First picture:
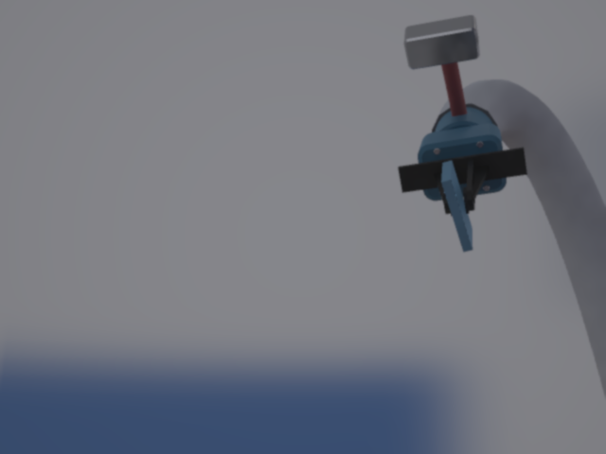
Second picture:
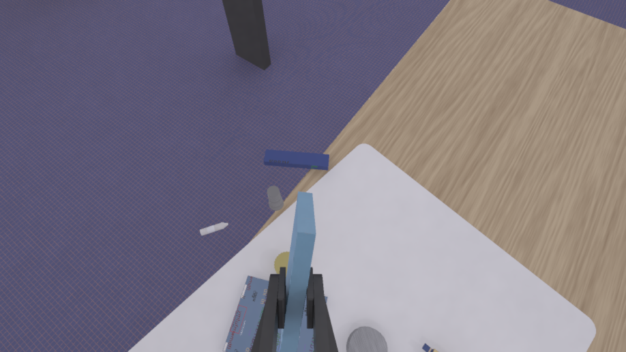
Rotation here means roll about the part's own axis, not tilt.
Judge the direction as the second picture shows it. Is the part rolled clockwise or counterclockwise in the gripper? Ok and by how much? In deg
7° clockwise

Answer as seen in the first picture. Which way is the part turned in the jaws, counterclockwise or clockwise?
counterclockwise
